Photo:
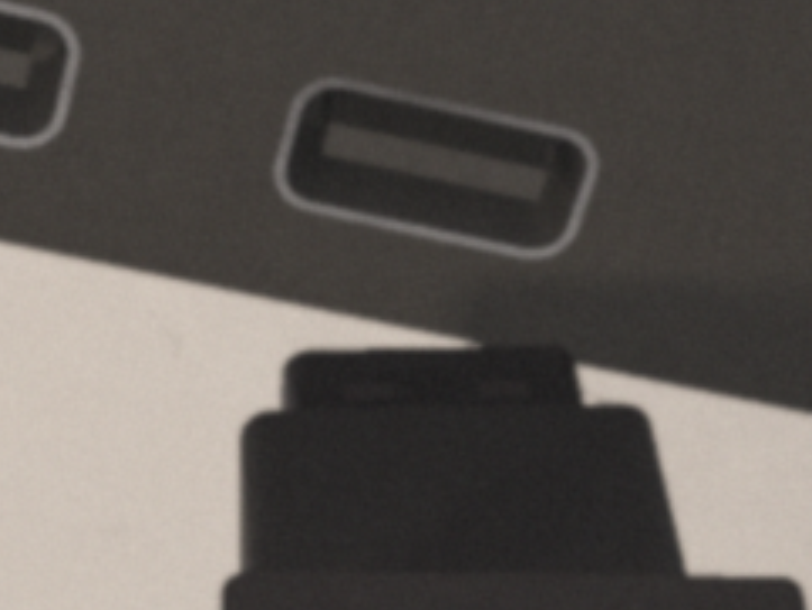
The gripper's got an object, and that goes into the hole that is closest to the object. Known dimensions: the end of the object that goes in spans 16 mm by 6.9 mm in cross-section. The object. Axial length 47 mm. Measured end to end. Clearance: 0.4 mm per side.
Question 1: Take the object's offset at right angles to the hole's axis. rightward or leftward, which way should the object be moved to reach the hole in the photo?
rightward
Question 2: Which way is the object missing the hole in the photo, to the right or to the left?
It's missing it to the left.
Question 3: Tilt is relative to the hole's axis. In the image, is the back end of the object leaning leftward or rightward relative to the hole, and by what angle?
Rightward, 3°
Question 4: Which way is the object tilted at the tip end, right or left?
Left
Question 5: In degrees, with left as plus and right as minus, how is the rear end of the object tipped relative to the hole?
-3°
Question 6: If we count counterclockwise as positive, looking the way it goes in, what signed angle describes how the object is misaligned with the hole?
13°
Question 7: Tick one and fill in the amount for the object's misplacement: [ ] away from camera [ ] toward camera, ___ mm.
Away from camera, 6 mm
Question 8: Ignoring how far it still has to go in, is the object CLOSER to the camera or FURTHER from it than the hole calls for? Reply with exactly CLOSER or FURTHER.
FURTHER
